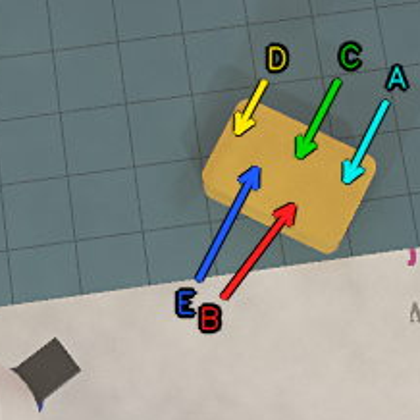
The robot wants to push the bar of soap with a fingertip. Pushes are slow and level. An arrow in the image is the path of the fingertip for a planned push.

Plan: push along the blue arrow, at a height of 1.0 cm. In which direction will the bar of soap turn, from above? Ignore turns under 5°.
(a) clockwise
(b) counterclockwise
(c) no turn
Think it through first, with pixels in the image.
The push goes from [199, 278] to [255, 169].
In the image, it goes mostly up.
The center of mass is at [288, 177].
The push's line passes left of the center of mass.
Pushing up, left of the center of mass, turns it clockwise.
Answer: a
